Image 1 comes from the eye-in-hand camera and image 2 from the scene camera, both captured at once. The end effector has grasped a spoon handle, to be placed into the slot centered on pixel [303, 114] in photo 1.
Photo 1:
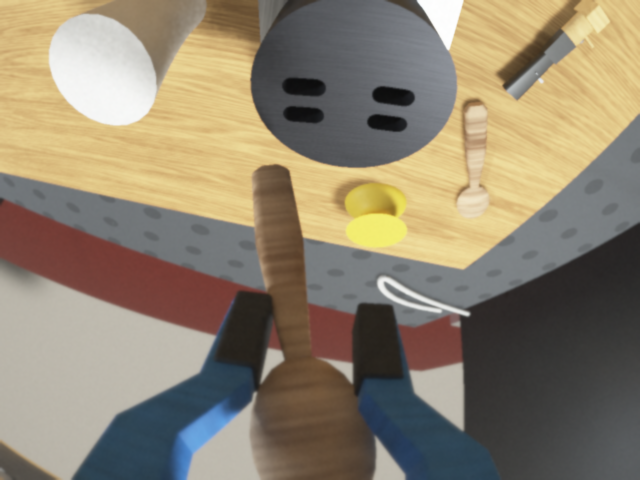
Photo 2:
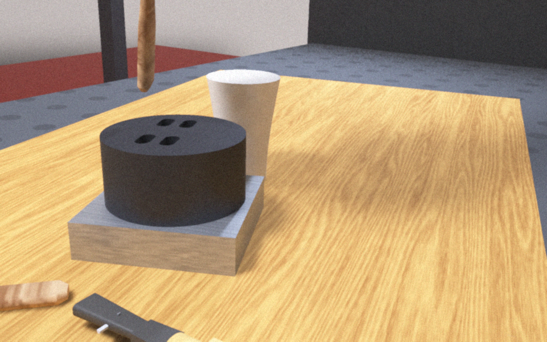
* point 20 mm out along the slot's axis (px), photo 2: [164, 87]

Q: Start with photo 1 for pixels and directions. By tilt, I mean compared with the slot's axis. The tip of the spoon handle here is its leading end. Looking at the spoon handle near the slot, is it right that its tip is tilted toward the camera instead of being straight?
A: No

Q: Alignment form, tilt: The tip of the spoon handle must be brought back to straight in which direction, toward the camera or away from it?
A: The tip must be brought back 13° toward the camera.
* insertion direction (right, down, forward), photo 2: [-0.03, 0.94, 0.34]
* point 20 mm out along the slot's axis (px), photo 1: [296, 148]

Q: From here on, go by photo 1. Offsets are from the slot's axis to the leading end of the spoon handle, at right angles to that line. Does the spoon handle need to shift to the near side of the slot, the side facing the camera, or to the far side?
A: near

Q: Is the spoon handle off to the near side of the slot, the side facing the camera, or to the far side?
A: far
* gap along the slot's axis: 16.1 mm
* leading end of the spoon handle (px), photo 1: [270, 168]
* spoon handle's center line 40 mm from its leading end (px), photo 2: [147, 23]
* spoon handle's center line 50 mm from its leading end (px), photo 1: [284, 273]
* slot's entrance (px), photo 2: [165, 122]
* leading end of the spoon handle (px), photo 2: [145, 88]
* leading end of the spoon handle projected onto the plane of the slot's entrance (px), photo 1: [276, 141]

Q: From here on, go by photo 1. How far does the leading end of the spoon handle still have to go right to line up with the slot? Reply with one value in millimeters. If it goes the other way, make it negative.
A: 8.1

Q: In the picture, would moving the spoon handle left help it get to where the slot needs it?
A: No
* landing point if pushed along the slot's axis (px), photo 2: [147, 115]

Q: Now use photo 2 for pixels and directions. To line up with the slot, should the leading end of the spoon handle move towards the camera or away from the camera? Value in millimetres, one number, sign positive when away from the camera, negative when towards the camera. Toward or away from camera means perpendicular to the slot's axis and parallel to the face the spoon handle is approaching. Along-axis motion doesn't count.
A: -15.9

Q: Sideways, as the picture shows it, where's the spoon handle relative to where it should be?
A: Too far left
